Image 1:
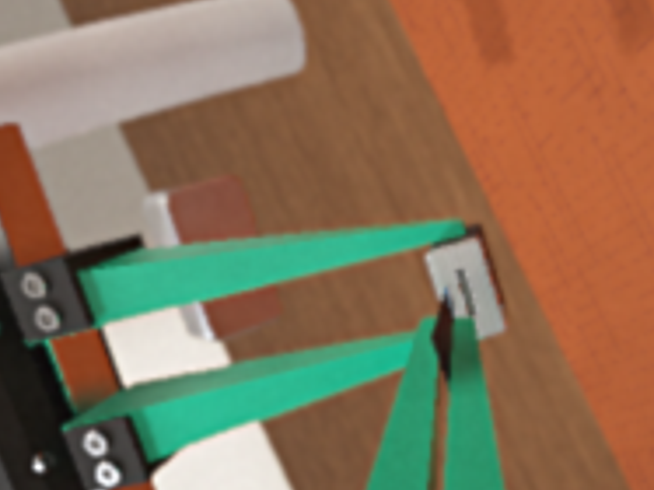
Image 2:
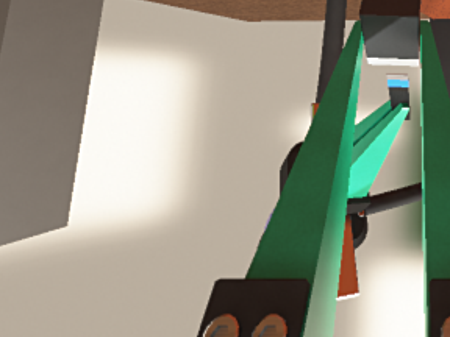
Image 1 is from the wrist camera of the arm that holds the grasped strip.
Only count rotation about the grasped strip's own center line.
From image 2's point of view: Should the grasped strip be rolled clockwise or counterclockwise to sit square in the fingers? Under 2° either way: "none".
counterclockwise

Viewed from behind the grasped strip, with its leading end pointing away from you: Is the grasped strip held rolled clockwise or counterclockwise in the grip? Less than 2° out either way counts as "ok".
counterclockwise

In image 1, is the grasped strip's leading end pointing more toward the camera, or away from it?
away

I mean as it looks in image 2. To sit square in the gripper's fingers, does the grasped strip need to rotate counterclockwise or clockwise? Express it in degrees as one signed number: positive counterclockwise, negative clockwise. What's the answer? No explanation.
16

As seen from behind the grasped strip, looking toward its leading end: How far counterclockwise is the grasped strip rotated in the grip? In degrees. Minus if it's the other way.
16
